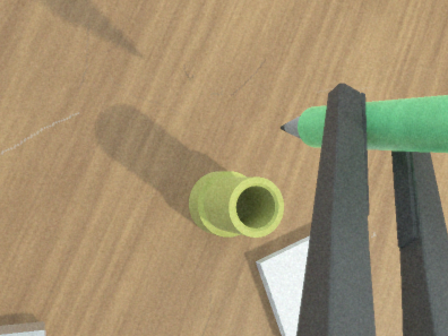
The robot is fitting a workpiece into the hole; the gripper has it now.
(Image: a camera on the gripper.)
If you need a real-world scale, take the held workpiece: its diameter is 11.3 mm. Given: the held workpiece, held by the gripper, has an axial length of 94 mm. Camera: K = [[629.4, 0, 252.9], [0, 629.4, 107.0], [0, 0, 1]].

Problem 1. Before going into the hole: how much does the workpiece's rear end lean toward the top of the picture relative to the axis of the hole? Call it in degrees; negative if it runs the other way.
-4
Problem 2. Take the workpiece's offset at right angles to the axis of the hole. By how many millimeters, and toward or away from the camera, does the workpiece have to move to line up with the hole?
9 mm toward the camera.
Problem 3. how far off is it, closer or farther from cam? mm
farther, 9 mm
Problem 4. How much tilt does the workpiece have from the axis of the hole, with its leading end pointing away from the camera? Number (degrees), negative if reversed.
0
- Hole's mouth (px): [256, 207]
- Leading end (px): [281, 127]
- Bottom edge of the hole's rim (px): [257, 228]
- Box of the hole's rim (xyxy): [237, 185, 276, 228]
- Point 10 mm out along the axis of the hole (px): [270, 208]
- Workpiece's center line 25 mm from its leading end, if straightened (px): [320, 121]
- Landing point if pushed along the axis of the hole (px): [279, 128]
